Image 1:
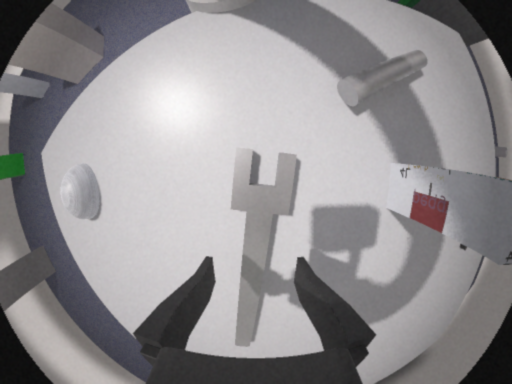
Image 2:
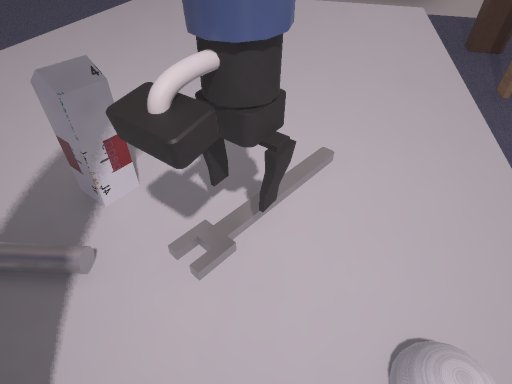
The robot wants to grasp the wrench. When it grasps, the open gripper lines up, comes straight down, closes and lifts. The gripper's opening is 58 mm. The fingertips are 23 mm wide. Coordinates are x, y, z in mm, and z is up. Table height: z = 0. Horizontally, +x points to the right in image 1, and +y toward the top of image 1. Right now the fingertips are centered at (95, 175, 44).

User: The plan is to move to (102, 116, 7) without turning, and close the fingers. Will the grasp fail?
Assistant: No

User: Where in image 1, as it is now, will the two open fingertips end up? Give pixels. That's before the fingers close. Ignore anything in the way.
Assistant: (233, 293) and (288, 292)

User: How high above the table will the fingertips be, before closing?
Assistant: 7 mm
